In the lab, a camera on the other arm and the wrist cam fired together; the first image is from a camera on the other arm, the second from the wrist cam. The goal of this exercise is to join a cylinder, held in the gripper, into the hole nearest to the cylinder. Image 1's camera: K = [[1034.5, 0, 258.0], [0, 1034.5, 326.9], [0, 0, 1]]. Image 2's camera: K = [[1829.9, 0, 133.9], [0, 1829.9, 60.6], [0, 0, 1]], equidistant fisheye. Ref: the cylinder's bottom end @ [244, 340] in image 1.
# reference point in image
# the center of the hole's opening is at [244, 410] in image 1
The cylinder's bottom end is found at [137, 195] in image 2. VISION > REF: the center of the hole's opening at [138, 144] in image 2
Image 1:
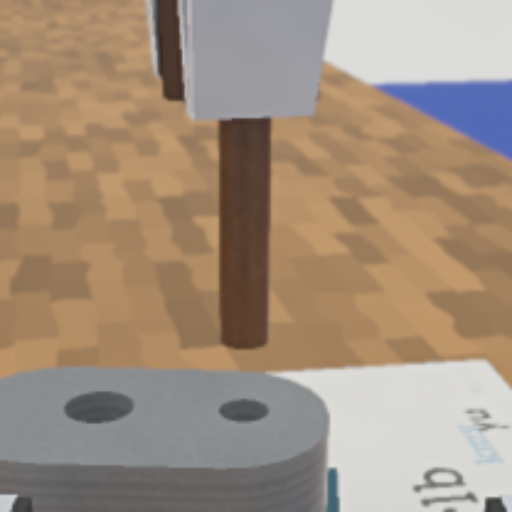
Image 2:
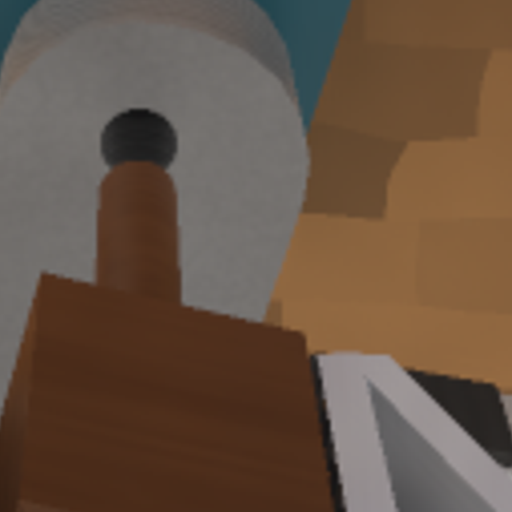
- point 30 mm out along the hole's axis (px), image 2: [139, 355]
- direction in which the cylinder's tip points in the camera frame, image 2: [0.00, -0.37, 0.93]
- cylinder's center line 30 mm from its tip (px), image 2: [138, 435]
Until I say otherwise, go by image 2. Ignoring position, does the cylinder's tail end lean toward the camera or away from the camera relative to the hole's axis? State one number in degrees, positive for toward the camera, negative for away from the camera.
0
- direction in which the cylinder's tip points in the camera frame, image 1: [-0.01, 0.92, 0.38]
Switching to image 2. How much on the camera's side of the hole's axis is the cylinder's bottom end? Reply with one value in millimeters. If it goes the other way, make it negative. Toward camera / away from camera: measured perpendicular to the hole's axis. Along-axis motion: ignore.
0.0
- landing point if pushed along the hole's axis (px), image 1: [244, 410]
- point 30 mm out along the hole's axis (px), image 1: [244, 149]
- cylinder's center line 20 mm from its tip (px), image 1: [244, 161]
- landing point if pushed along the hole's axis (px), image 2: [137, 143]
